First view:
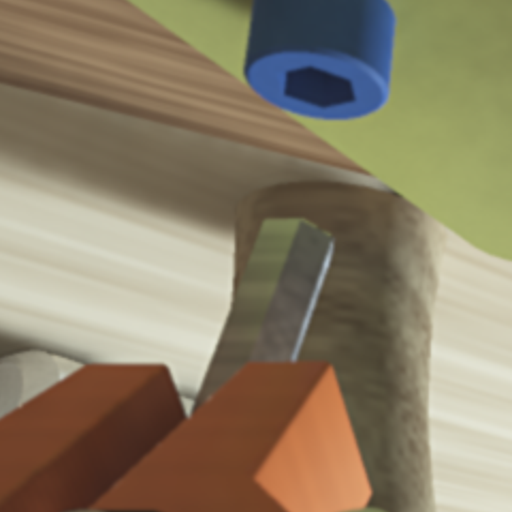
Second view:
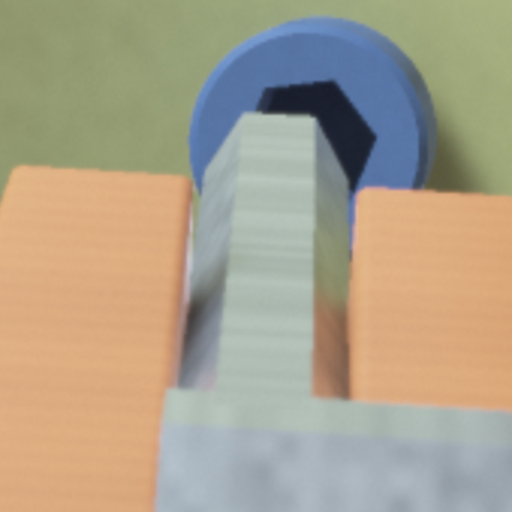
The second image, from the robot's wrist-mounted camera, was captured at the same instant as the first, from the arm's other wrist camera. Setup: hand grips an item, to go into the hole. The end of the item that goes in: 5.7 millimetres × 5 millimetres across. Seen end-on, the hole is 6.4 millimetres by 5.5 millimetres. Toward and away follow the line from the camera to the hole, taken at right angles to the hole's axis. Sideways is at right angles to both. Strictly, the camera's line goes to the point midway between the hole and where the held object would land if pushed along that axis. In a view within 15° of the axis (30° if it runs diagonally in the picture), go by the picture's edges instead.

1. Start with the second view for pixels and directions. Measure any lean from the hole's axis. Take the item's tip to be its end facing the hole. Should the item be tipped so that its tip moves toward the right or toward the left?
Its tip should move toward the right.
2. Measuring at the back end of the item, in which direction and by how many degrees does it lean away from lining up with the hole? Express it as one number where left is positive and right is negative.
-4.9°
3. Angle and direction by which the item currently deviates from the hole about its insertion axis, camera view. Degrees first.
11.1° clockwise
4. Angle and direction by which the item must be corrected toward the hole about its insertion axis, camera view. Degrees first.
11.1° counterclockwise
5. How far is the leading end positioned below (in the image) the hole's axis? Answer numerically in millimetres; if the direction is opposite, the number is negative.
0
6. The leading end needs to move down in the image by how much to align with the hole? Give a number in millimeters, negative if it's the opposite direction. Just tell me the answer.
0
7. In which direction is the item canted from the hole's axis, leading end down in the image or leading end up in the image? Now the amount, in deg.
Up, 10.3°
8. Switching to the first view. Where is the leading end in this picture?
(299, 234)
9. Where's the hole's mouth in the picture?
(317, 87)
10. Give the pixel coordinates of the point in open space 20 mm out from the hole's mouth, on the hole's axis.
(291, 305)
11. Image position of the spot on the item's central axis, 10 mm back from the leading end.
(260, 340)
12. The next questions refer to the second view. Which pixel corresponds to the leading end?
(276, 173)
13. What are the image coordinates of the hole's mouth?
(307, 145)
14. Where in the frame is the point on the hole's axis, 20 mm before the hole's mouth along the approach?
(258, 188)
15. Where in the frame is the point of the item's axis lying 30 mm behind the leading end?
(260, 438)
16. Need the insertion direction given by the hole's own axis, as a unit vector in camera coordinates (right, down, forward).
[0.12, 0.09, 0.99]
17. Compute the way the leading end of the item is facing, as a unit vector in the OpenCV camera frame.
[0.03, -0.09, 1.00]
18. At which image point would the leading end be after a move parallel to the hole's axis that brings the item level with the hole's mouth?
(307, 144)
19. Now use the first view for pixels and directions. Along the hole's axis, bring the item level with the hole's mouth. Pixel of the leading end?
(316, 87)
